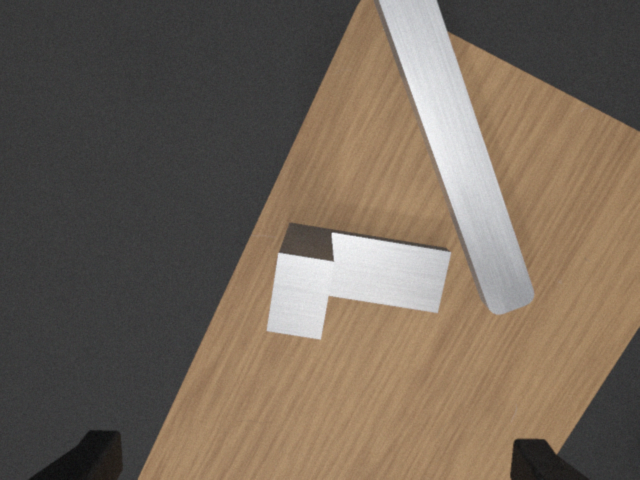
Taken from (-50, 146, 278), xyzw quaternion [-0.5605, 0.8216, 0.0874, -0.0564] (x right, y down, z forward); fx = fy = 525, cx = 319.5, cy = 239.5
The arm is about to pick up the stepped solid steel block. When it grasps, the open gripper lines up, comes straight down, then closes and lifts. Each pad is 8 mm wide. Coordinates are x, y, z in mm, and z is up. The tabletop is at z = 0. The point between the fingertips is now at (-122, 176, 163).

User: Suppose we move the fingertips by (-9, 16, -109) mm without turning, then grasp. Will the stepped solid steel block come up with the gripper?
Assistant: No.

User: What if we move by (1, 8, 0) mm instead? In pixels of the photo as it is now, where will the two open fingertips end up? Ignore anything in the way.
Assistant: (89, 457) and (476, 464)

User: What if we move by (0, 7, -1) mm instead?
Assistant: (99, 456) and (481, 463)

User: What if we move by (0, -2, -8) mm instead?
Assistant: (140, 430) and (507, 437)
